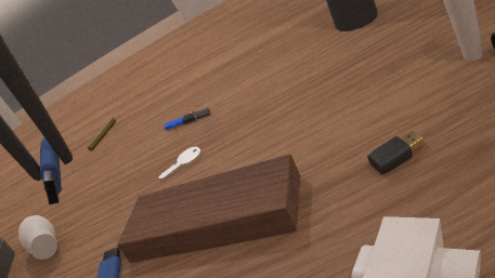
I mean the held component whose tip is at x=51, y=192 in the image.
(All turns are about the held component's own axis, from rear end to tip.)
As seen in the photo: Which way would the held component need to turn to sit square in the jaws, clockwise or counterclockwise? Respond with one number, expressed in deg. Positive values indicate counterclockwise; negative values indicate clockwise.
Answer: 21
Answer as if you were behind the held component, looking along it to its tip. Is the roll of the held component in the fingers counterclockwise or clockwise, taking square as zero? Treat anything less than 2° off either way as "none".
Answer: counterclockwise
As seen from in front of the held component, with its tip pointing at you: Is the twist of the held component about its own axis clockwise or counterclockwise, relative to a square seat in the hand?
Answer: clockwise
